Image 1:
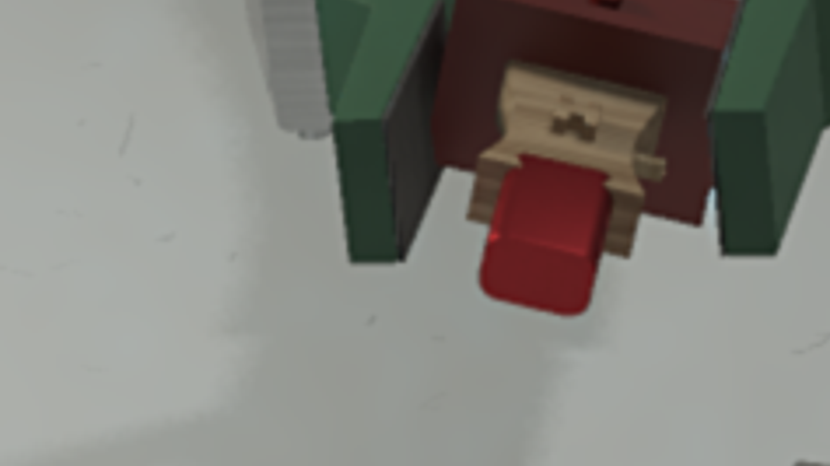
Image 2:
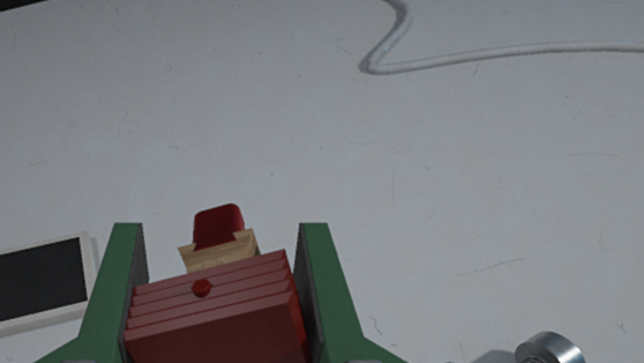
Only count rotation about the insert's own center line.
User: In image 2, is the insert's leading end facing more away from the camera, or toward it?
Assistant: away
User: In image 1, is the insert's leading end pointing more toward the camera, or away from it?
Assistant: toward
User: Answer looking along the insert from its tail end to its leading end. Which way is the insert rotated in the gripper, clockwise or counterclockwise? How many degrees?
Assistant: 17 degrees counterclockwise
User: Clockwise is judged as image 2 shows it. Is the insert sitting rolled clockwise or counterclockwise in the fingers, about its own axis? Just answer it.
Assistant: counterclockwise
